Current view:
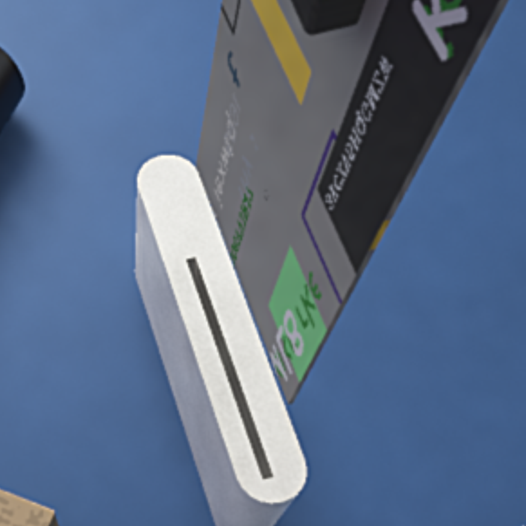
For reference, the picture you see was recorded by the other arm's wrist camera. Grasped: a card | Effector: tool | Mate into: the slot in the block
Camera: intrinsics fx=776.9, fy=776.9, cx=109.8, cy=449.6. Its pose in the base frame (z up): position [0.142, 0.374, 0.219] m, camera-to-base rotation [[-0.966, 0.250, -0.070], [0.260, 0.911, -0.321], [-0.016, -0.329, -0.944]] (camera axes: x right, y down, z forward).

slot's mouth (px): (227, 362)
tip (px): (240, 278)
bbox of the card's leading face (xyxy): [197, 172, 290, 398]
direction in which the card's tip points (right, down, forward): [-0.01, 0.37, 0.93]
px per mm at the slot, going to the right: 4.6
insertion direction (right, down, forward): [0.02, 0.33, 0.94]
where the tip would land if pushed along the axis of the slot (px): (222, 348)

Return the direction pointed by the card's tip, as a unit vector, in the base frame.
[0.04, 0.04, -1.00]

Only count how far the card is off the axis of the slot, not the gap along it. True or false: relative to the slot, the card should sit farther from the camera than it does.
False

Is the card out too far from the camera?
Yes

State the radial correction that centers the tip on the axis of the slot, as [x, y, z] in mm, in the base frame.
[0.0, 3.7, 0.0]

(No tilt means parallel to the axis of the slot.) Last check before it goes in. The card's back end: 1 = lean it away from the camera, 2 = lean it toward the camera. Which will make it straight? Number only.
2

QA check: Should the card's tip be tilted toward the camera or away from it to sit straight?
The tip should be tilted 3.1° away from the camera.

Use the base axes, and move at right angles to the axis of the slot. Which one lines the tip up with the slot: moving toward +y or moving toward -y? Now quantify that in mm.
3.7 mm +y

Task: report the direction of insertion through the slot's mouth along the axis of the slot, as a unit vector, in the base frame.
[0.00, 0.00, -1.00]
